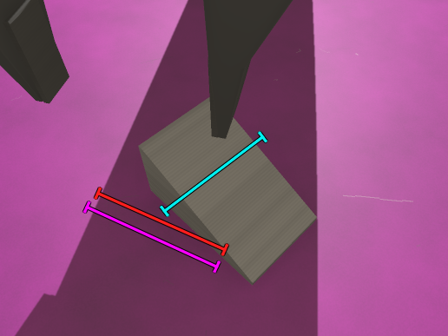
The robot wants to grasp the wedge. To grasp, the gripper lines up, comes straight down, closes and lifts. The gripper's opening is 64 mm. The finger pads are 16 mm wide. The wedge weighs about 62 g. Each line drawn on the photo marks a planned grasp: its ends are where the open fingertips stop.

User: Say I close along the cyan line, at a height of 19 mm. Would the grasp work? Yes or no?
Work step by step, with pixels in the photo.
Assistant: Open fingertips: (164, 211) and (262, 136)
Way in: clear.
The fingers overlap it by 10 mm from their tips.
Width at the pads: 46 mm
Once gripped, the pads press on it head-on.
Weight: about 62 g
Center of mass: (216, 179), 0 mm horizontally from the middle of where it's gripped
The pads can hold that.
Answer: Yes
